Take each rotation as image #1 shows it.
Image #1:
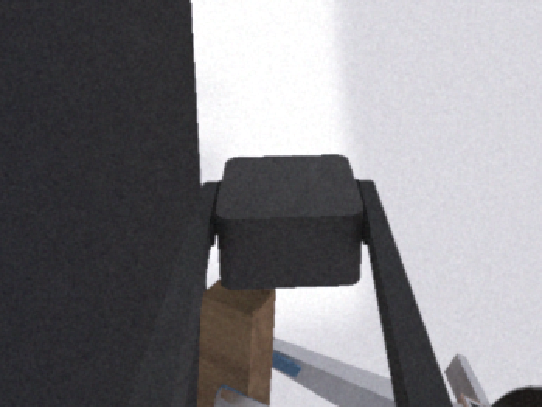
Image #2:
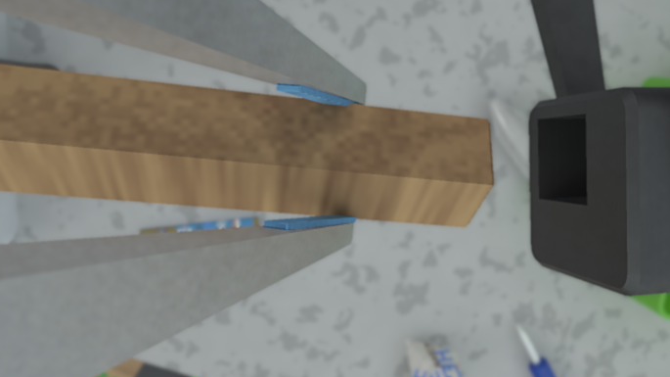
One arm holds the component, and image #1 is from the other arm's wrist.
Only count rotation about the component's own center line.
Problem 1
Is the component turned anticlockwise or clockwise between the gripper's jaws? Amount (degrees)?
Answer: Clockwise, 30°
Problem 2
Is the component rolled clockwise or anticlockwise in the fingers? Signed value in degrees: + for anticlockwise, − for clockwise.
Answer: -30
